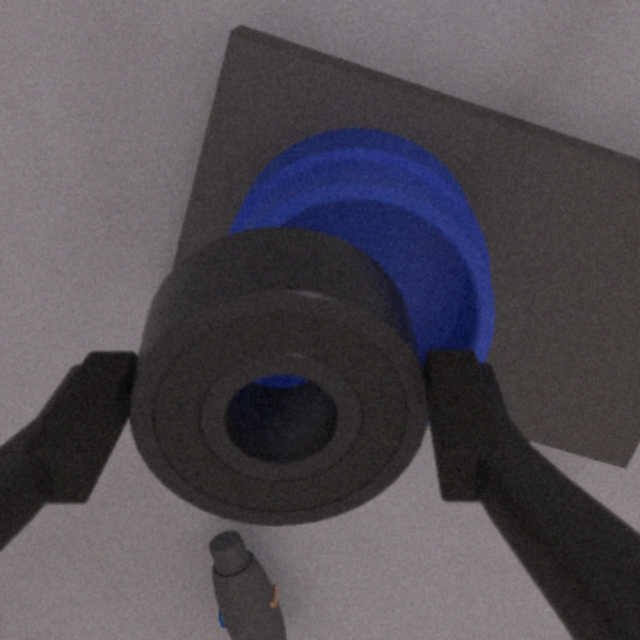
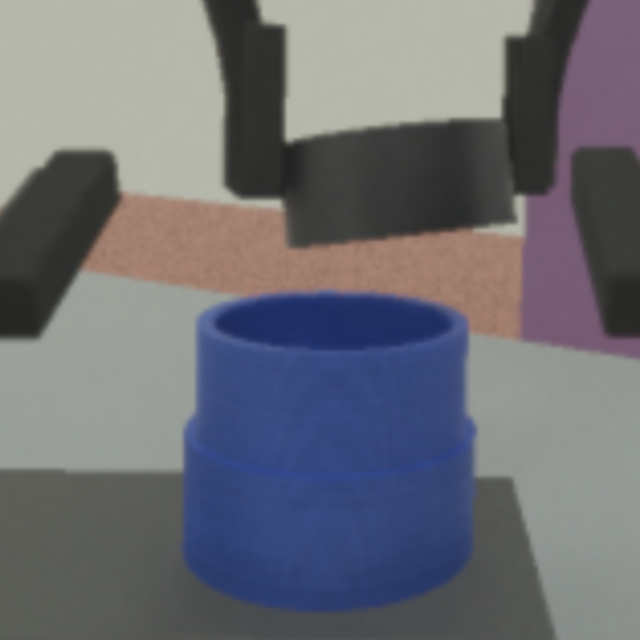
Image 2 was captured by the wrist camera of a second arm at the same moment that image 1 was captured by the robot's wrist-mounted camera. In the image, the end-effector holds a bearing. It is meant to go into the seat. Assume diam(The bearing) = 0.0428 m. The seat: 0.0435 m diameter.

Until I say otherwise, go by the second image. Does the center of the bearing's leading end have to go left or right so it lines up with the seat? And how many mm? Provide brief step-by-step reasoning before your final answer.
Leading end at (402, 236), seat at (334, 318)
Gap along the axis ≈ 15.3 mm
Pushed straight in, it lands at (400, 317)
Its miss has a component of 66.0 px right
Scale that way ≈ 5.42 px/mm
Offset = 66.0 / 5.42 = 12.2 mm
So: Left, 12.2 mm

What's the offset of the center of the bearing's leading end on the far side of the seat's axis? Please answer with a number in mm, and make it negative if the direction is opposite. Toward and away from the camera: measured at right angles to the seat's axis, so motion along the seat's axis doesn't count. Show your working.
The second image: leading end at (402, 236), seat at (334, 318)
The first image: leading end at (279, 347), seat at (355, 322)
Let g be the gap along the axis, d the offset away from the second image's camera, and s the offset to the right in the second image
s ≈ 12.2 mm
In the second image it looks 15.2 mm out along the axis: 0.97 g + 0.23 d - 0.01 s = 15.2
In the first image it looks 4.0 mm out along the axis: 0.38 g + 0.89 d - 0.26 s = 4.0
Solving: g = 15.4 mm, d = 1.5 mm
So: 1.5

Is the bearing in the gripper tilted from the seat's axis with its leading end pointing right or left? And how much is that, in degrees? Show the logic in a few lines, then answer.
Leading end at (402, 236)
10 mm back along its center line: (396, 182)
If it were straight, that would be at (404, 182)
The difference has a component of 7.2 px left
At about 5.42 px/mm, that's 7.2 / 5.42 = 1.3 mm
Its tail end leans asin(1.3 / 10) = 7° that way, so its leading end points right
So: Right, 7°

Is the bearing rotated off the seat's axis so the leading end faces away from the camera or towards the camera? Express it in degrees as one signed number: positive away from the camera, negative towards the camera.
-9
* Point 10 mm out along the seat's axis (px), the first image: (355, 344)
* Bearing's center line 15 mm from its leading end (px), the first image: (281, 404)
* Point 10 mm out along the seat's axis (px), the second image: (335, 264)
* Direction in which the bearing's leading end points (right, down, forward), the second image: [0.11, 0.99, -0.06]
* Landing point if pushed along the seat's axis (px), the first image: (286, 312)
